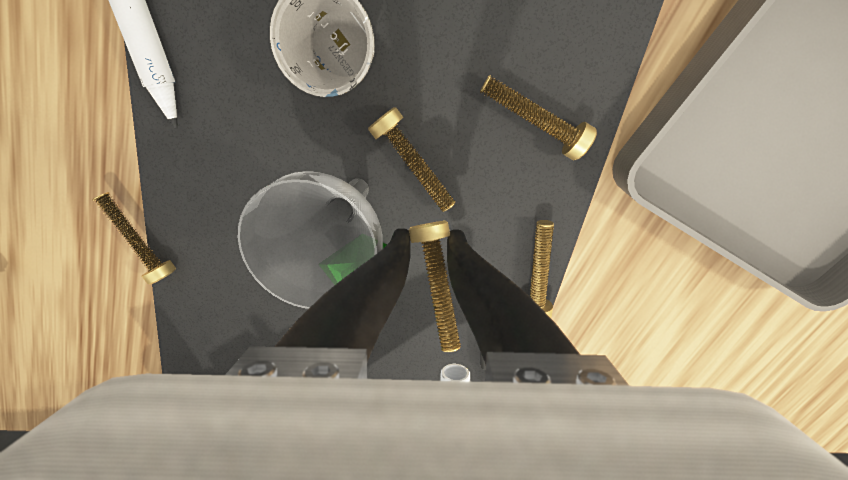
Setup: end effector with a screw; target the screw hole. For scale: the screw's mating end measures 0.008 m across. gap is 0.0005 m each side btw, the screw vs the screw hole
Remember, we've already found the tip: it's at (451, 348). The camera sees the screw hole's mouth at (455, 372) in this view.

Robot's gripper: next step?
Tilt the screw's rear end 13.0° right and 15.4° closer to the camera, pivoting on its tip. Shift the screw 2.1 mm right and 1.8 mm closer to the camera. Then push it straight in.
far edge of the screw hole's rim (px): (455, 365)
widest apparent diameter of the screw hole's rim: 23 px
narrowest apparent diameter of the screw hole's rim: 15 px
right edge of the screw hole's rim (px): (466, 373)
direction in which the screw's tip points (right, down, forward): [0.18, 0.98, 0.08]
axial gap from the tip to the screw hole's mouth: 9.6 mm
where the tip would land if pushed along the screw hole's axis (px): (450, 368)
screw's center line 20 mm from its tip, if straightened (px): (453, 303)
